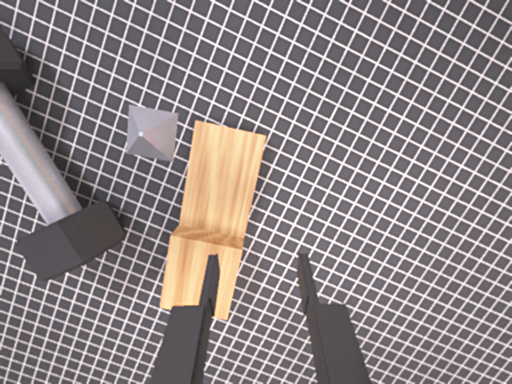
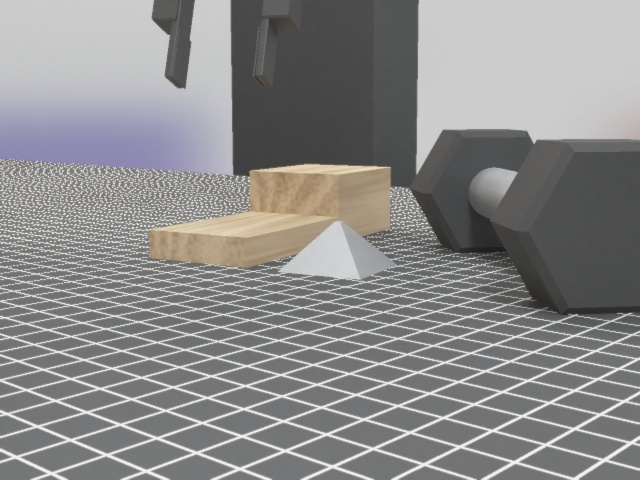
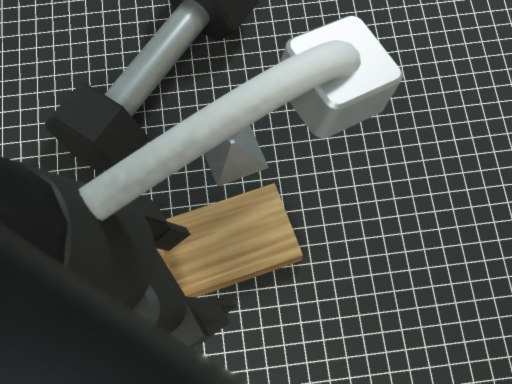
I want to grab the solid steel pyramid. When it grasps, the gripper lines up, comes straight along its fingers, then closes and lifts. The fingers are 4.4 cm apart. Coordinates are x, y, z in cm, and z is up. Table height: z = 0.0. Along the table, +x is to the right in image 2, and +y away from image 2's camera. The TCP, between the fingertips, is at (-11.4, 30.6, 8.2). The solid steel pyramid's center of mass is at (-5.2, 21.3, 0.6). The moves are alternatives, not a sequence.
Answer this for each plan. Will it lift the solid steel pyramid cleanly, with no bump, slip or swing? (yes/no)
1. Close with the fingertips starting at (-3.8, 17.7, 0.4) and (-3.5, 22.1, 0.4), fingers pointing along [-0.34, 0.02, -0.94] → no
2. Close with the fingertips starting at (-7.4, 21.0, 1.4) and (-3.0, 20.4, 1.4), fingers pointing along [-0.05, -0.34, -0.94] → no
